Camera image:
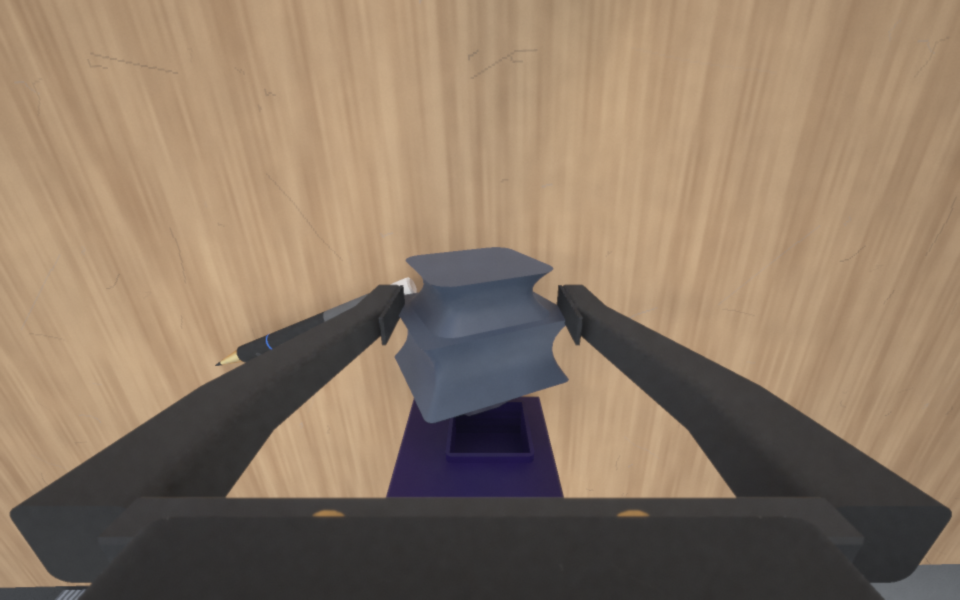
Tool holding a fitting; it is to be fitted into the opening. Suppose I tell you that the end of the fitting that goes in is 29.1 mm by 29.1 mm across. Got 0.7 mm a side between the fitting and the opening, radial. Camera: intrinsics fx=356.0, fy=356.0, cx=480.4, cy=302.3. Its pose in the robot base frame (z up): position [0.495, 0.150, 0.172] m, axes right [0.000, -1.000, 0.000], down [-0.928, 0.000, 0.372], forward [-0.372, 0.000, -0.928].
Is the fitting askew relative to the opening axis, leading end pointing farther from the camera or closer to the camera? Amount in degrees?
0.0°
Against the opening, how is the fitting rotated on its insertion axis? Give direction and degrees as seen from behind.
Anticlockwise 25.2°
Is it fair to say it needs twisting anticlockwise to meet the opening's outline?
No
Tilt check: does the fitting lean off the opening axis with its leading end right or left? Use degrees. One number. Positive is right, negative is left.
0.0
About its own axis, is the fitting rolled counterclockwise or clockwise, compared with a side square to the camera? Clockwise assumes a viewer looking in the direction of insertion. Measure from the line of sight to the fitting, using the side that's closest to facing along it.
counterclockwise
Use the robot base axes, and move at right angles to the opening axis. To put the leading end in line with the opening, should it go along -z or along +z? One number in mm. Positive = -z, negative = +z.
-7.9
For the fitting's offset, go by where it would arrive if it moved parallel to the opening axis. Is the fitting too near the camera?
No
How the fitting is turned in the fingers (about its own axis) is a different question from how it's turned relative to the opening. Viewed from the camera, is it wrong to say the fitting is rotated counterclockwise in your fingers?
No
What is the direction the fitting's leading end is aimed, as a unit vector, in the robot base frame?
[-1.00, 0.00, 0.00]
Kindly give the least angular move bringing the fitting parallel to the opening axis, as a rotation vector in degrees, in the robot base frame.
[0, 0, 0]
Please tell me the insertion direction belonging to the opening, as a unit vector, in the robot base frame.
[-1.00, 0.00, 0.00]
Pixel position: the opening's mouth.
x=489, y=425
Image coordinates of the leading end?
x=477, y=402
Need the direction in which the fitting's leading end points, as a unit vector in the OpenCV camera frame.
[0.00, 0.93, 0.37]
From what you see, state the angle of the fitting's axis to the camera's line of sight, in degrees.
52.6
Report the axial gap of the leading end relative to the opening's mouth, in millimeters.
5.6
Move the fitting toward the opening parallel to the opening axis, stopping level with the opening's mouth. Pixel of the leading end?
x=477, y=412
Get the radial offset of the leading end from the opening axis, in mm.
9.4
